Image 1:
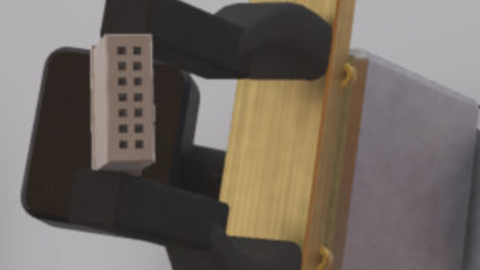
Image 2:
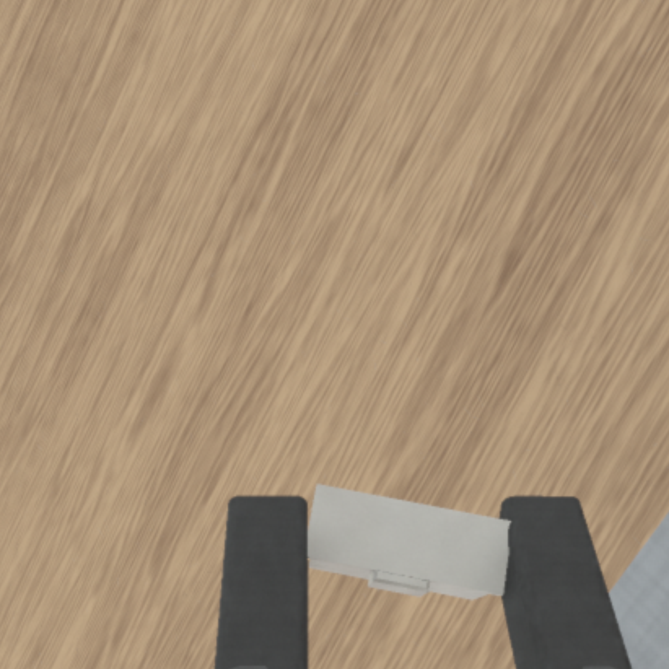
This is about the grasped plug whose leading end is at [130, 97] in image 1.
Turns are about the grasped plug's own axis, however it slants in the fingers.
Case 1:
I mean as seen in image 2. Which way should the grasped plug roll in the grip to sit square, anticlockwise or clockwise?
anticlockwise
